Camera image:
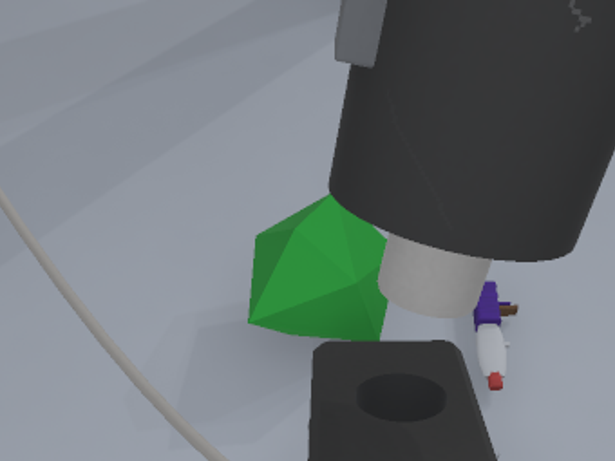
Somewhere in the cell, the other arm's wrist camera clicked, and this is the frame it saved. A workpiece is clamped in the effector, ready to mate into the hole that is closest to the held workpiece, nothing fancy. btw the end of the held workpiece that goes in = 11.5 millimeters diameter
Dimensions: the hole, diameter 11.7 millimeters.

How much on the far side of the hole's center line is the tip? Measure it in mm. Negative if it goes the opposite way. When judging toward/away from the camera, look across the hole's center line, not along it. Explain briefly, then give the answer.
Tip at (425, 295), hole at (400, 396)
Gap along the axis ≈ 14.1 mm
Pushed straight in, it lands at (417, 401)
Its miss has a component of 4.4 px toward the camera
Scale that way ≈ 4.17 px/mm
Offset = 4.4 / 4.17 = 1.1 mm
So: -1.1
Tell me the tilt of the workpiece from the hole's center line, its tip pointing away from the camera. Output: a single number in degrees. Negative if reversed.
0
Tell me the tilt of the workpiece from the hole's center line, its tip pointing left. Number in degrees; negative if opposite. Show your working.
Tip at (425, 295)
20 mm back along its center line: (481, 106)
If it were straight, that would be at (440, 101)
The difference has a component of 41.2 px right
At about 10.54 px/mm, that's 41.2 / 10.54 = 3.9 mm
Its rear end leans asin(3.9 / 20) = 11° that way, so its tip points left
So: 11
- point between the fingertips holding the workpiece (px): (493, 23)
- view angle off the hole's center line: 59 degrees
